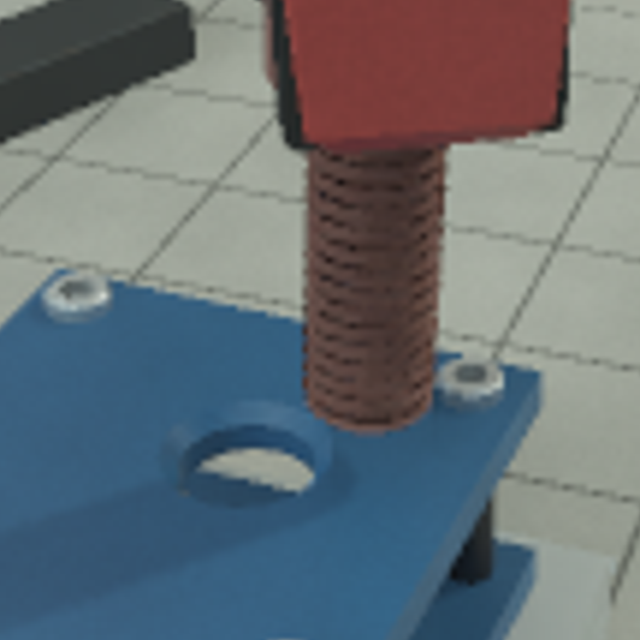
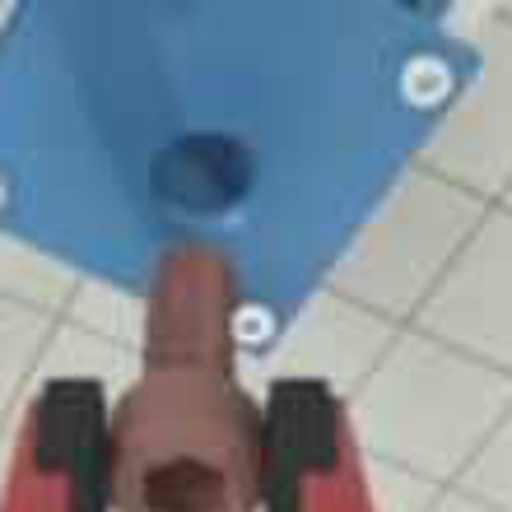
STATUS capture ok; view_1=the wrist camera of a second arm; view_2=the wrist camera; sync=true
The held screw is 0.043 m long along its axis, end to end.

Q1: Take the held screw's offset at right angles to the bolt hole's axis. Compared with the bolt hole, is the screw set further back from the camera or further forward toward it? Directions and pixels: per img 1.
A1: Further forward
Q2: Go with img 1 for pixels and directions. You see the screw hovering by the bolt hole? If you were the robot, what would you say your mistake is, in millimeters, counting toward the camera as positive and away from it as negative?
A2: +2 mm
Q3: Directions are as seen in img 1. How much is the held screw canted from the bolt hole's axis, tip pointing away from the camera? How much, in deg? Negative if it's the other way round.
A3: 1
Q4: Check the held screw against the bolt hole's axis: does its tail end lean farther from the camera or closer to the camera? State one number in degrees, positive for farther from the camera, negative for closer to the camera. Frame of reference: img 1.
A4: -1
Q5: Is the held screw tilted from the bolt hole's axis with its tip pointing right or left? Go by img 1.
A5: Left
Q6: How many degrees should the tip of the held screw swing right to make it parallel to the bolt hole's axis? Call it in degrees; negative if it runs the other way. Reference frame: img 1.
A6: 3
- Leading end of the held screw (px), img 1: (368, 397)
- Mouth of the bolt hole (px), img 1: (245, 452)
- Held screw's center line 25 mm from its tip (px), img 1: (377, 151)
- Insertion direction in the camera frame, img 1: [-0.02, 0.80, 0.60]
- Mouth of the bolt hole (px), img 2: (210, 179)
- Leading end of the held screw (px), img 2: (191, 276)
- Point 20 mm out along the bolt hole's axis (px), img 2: (212, 253)
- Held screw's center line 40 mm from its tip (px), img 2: (185, 472)
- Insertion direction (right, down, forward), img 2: [0.00, -0.57, 0.82]
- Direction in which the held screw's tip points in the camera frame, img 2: [0.02, -0.62, 0.79]
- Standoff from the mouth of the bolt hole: 7 mm
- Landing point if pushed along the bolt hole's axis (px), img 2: (191, 252)
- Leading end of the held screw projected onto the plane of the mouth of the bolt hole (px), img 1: (370, 456)
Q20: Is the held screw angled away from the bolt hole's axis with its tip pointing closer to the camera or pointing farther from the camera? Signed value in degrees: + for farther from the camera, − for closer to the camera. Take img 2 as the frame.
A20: -3
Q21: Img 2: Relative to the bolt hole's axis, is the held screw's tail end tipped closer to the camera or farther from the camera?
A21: Farther
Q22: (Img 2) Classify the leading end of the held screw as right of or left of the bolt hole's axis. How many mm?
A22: Left, 3 mm
